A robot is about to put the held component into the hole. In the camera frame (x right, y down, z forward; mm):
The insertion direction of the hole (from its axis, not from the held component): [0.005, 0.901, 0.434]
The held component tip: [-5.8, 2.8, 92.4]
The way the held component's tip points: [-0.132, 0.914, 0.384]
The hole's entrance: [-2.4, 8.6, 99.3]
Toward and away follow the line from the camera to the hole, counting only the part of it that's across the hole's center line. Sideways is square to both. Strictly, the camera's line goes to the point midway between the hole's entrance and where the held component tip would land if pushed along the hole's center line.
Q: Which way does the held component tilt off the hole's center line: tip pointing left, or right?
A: left
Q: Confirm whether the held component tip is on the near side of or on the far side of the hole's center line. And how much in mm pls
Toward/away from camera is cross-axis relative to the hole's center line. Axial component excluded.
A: near side, 3.5 mm
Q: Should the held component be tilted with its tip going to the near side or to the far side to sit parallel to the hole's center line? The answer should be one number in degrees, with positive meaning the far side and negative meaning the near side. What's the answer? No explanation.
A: 2
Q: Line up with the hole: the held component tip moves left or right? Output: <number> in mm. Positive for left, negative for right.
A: -3.5
